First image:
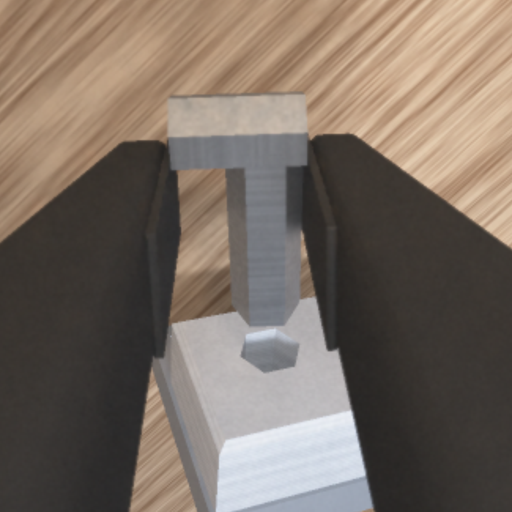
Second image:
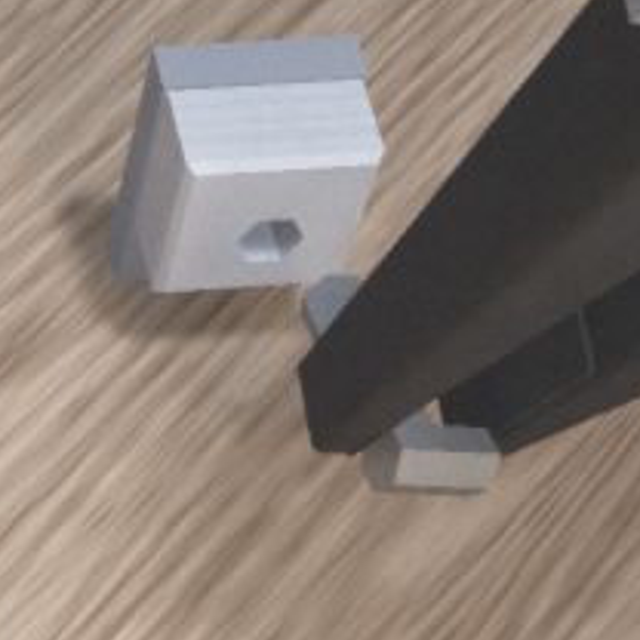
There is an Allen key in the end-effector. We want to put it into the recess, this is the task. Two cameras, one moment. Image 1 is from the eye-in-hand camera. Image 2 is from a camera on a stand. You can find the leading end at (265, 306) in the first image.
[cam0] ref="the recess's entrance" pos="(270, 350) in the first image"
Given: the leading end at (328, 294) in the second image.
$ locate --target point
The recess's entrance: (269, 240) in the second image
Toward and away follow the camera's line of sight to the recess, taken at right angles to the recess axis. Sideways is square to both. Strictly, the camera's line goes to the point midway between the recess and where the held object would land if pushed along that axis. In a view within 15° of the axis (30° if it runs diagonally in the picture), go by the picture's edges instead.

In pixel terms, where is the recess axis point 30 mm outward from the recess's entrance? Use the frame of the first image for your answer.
(285, 199)
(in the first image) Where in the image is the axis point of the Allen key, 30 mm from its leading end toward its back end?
(264, 144)
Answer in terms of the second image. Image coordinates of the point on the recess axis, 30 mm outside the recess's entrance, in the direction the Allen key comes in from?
(313, 400)
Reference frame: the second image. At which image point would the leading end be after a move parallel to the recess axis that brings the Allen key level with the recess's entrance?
(305, 211)
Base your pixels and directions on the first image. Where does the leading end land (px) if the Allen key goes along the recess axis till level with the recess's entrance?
(258, 381)
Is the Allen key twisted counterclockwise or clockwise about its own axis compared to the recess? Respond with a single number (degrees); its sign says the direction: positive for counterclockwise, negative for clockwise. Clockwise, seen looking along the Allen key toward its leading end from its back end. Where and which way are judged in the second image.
-17
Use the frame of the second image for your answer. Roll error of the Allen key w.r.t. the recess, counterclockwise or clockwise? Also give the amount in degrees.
clockwise, 17°
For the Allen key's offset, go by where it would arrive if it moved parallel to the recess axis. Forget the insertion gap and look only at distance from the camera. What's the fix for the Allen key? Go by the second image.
Move it away from the camera.
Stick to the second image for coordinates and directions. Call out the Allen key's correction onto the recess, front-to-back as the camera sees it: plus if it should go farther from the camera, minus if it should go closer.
+4 mm
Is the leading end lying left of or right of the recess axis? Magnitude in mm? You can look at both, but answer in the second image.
right, 6 mm
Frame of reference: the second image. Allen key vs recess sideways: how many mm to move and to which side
6 mm, left
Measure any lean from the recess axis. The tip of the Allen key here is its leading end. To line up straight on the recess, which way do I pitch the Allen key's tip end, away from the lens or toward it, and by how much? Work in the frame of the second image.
Toward the lens, 2°
